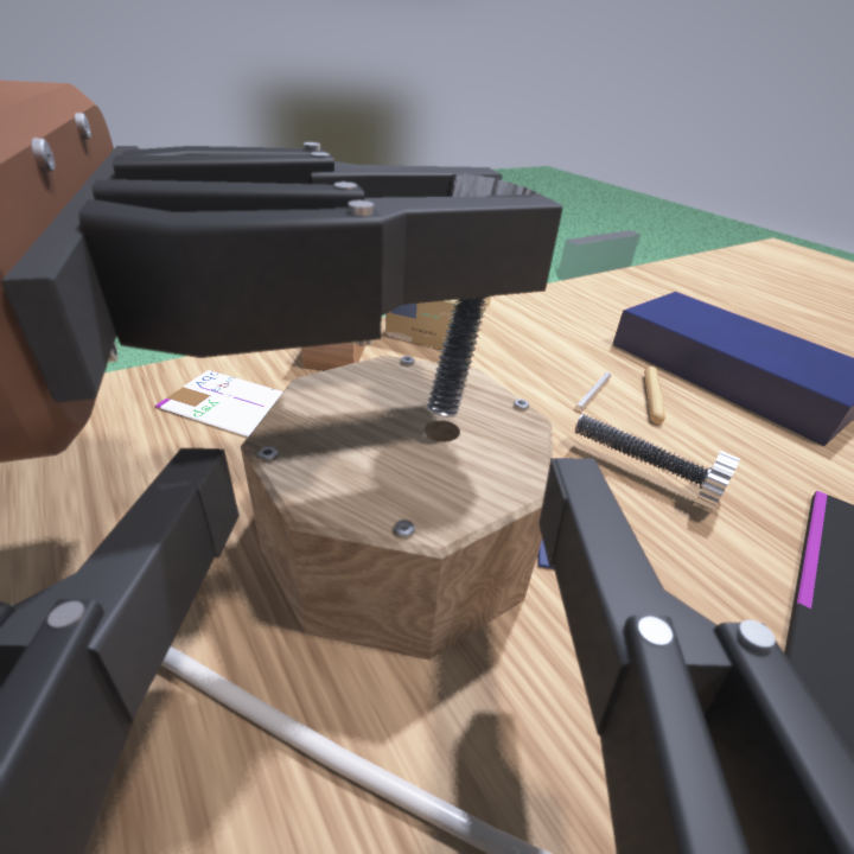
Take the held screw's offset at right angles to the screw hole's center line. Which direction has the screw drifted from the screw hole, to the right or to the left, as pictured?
It has drifted to the left.
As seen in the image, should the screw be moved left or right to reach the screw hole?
Right
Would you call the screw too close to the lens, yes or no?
Yes
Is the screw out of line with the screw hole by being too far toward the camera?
Yes
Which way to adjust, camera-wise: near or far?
Far.
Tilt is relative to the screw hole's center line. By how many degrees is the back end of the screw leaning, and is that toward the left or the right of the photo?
8.9°, toward the right.
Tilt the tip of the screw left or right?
Right
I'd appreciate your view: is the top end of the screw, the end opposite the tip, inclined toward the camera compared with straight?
No
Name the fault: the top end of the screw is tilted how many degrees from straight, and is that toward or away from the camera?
19.2 degrees away from the camera
